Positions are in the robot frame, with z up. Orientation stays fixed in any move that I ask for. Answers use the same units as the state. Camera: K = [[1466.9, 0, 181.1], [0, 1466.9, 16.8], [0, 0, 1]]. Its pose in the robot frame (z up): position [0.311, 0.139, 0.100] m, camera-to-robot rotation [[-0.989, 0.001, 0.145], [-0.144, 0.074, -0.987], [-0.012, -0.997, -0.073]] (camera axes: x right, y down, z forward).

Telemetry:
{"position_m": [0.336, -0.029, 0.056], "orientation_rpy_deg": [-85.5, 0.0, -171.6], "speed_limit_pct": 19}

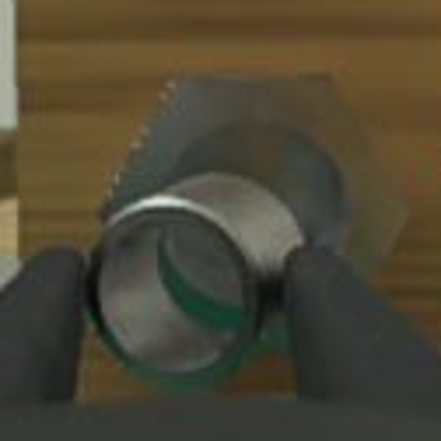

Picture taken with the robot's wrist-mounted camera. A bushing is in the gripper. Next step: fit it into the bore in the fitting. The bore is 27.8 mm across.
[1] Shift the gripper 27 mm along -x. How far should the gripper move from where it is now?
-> [-0.027, 0.000, 0.000]

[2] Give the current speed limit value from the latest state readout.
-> 19%
